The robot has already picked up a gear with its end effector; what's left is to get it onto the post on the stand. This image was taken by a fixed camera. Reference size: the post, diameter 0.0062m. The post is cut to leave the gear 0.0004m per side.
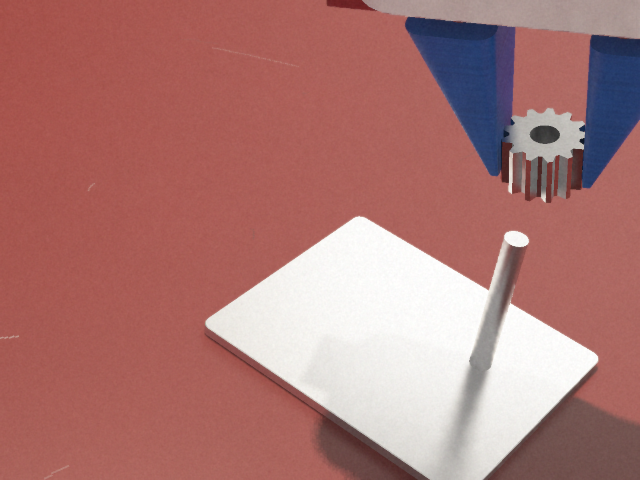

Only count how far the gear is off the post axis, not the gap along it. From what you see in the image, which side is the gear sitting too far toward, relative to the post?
The right
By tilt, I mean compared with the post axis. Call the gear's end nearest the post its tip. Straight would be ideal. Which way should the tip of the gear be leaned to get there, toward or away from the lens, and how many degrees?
Toward the lens, 7°
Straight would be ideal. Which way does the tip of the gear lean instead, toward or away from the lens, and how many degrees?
Away from the lens, 7°
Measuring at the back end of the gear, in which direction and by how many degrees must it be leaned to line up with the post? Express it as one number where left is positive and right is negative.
-11°
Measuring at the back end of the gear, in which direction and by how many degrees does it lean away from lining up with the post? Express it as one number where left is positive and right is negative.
+11°
